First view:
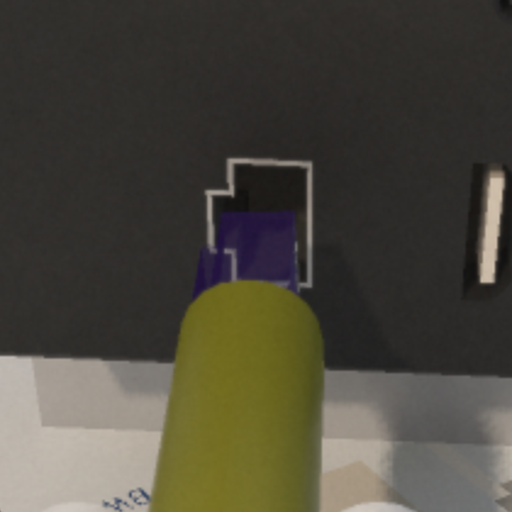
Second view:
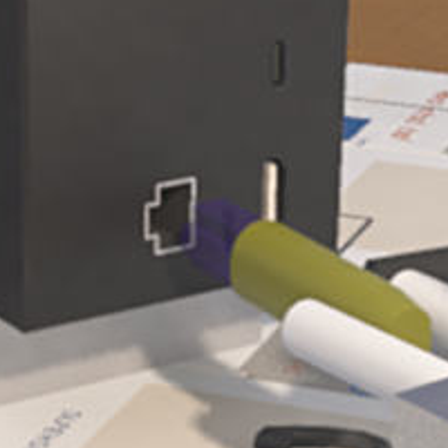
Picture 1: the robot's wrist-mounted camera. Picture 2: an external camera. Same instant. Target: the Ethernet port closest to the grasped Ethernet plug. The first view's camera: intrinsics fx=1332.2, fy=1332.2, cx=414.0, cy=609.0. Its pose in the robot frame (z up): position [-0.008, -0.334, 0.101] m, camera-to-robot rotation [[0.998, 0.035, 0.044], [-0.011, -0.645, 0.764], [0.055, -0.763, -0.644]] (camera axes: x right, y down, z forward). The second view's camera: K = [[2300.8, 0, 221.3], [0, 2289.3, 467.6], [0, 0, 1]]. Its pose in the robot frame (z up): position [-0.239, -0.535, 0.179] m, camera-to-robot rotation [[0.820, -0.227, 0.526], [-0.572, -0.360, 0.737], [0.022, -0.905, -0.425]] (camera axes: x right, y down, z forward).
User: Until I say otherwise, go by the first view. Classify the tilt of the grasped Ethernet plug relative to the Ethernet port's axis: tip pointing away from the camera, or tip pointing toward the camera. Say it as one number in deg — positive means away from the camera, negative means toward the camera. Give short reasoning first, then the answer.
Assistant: If it were straight, the grasped Ethernet plug would be seen about 26° from end-on
It's seen about 29° from end-on
Its back end leans 29 - 26 = 3° away from the camera, so its tip points toward the camera
Answer: -3
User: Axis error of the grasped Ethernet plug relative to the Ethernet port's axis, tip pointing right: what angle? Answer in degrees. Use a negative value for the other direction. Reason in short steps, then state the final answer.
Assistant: Tip at (263, 267)
30 mm back along its center line: (243, 460)
If it were straight, that would be at (233, 442)
The difference has a component of 12.4 px right
At about 13.06 px/mm, that's 12.4 / 13.06 = 0.9 mm
Its back end leans asin(0.9 / 30) = 2° that way, so its tip points left
Answer: -2
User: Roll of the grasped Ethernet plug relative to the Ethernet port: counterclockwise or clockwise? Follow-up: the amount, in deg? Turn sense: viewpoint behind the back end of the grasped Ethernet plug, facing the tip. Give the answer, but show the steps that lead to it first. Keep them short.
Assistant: Across its tip, its midline runs from (216, 268) to (309, 267)
Matched to the Ethernet port, that would run from (216, 266) to (309, 269)
So it's rolled about 3° counterclockwise
Answer: counterclockwise, 3 deg
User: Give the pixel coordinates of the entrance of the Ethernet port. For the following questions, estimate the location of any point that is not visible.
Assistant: (271, 224)
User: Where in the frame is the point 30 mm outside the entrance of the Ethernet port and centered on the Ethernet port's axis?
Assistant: (245, 378)
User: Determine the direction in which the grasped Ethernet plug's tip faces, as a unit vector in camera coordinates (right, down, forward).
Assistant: [-0.03, -0.69, 0.73]
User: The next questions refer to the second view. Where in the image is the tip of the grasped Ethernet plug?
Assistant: (206, 230)
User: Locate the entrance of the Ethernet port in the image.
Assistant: (175, 216)
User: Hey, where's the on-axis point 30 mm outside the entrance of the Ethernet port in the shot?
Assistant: (272, 264)
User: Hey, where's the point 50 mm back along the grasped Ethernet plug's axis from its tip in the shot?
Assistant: (386, 332)
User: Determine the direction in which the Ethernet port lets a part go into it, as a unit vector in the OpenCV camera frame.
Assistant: [-0.57, -0.36, 0.74]
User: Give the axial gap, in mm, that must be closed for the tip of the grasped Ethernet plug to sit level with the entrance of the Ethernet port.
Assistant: 10.0 mm
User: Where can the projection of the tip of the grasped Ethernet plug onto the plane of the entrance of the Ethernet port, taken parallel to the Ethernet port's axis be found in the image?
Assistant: (174, 215)
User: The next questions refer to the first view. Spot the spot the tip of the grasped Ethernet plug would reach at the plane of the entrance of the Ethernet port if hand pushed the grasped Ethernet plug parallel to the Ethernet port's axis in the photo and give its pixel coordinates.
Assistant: (270, 222)
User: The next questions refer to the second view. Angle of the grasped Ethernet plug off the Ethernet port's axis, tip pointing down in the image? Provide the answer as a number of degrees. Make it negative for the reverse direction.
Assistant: -2
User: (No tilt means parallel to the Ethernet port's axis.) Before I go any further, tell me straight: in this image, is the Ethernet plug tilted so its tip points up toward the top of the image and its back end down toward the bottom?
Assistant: Yes
